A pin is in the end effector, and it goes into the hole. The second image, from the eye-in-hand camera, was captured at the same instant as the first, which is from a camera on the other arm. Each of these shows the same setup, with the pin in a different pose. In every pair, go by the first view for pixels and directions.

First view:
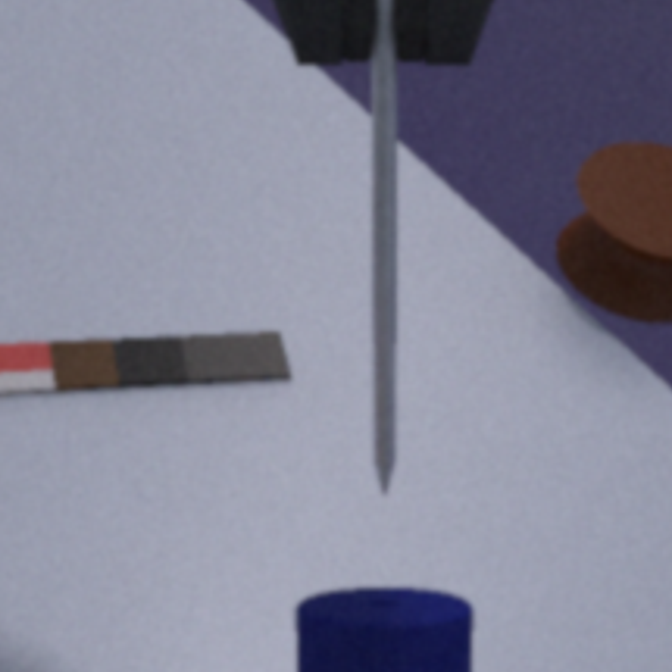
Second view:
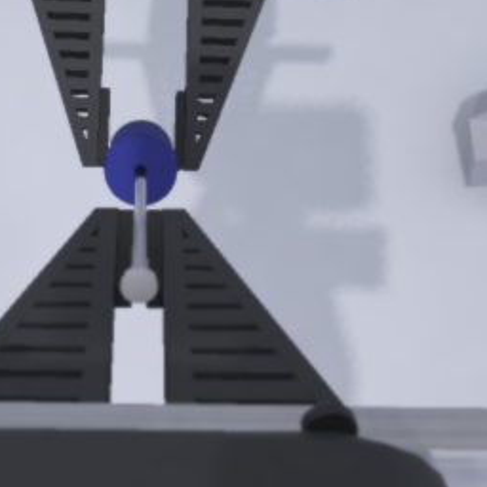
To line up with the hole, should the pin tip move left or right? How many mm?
0 mm

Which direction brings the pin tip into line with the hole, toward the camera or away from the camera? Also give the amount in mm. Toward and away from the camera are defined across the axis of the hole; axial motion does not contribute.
0 mm

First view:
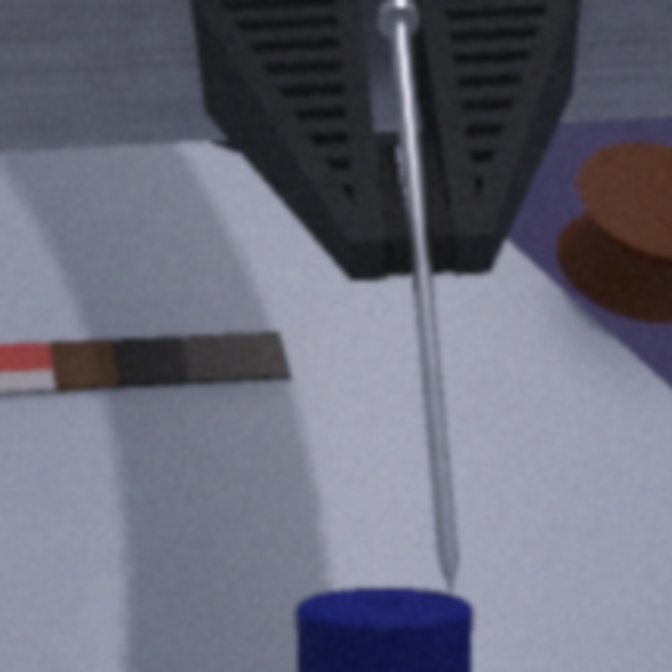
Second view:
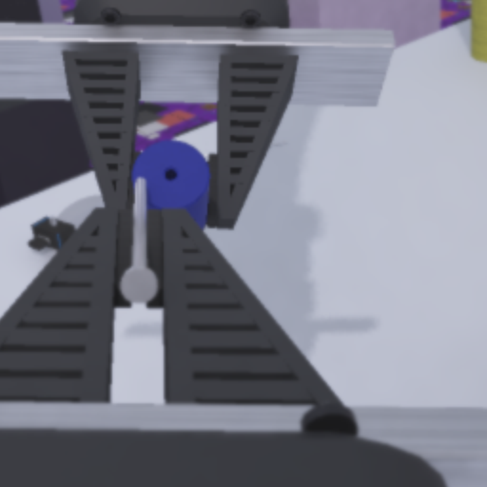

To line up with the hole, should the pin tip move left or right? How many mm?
Left, 6 mm

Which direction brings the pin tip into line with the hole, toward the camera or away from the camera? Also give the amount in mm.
Toward, 2 mm

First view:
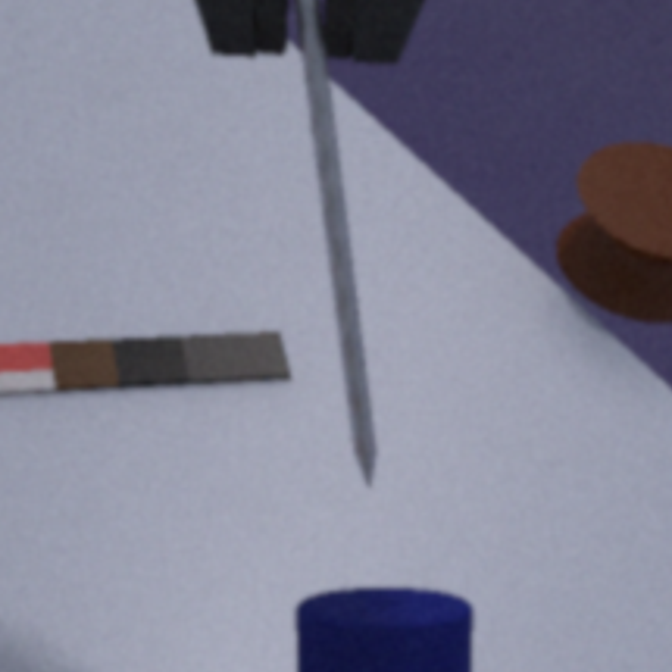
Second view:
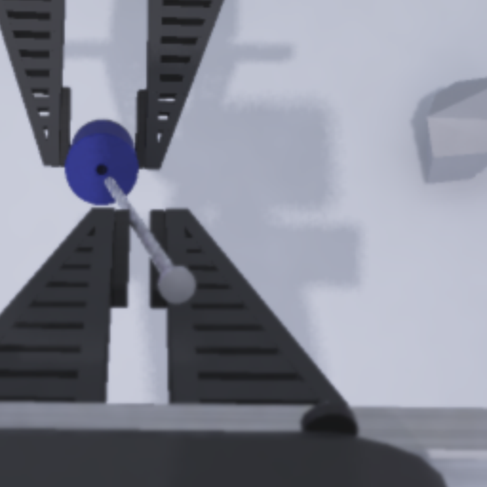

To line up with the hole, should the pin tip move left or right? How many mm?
Right, 1 mm

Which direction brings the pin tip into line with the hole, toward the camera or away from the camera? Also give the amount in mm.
0 mm

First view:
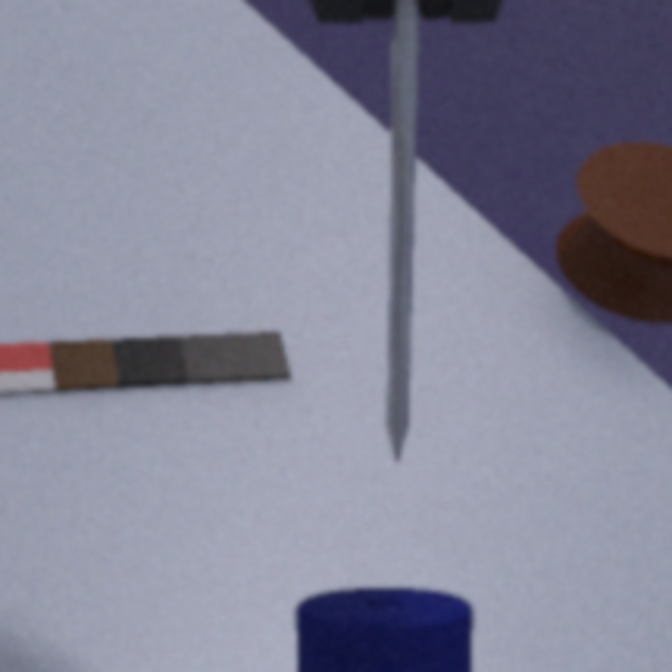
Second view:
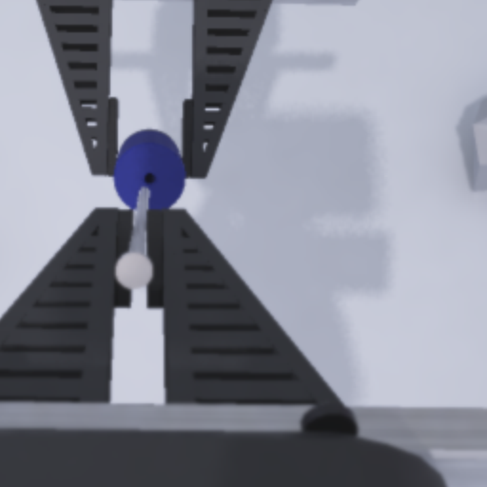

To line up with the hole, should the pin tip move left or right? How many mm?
Left, 1 mm

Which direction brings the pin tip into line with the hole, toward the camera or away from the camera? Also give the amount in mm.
0 mm

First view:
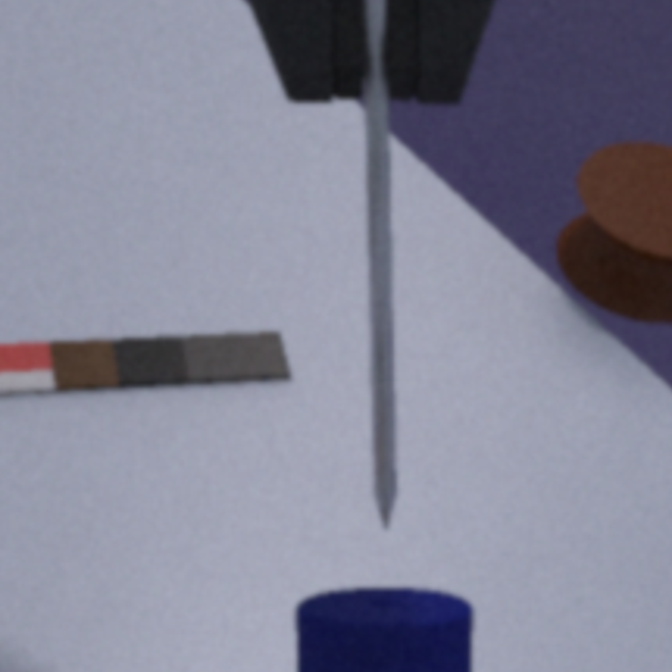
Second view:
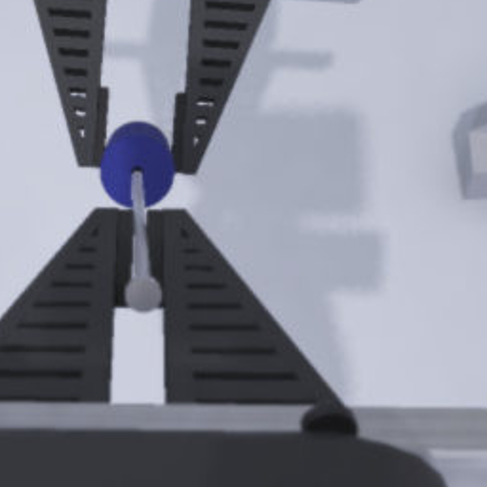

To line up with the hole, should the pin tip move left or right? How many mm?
0 mm

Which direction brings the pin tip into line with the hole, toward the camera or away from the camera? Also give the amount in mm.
Away, 1 mm
